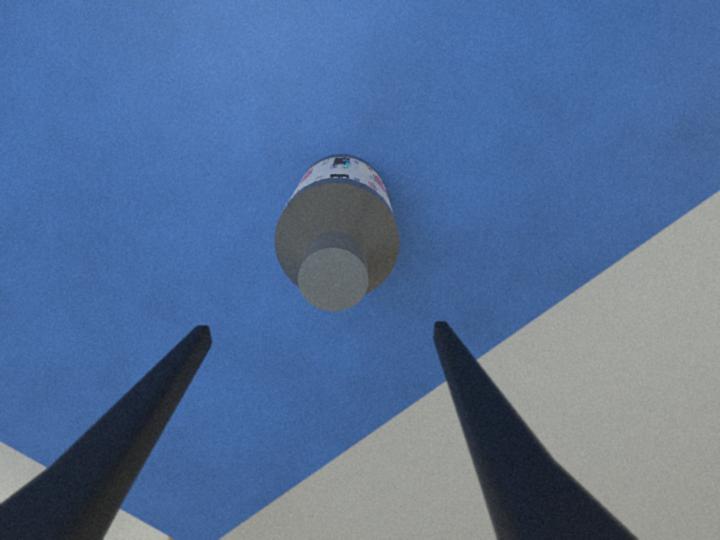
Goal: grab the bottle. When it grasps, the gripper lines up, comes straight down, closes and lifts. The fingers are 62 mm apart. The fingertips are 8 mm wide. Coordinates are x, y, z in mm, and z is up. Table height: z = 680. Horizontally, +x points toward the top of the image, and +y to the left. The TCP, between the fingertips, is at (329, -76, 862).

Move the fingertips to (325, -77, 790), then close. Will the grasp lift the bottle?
Yes.
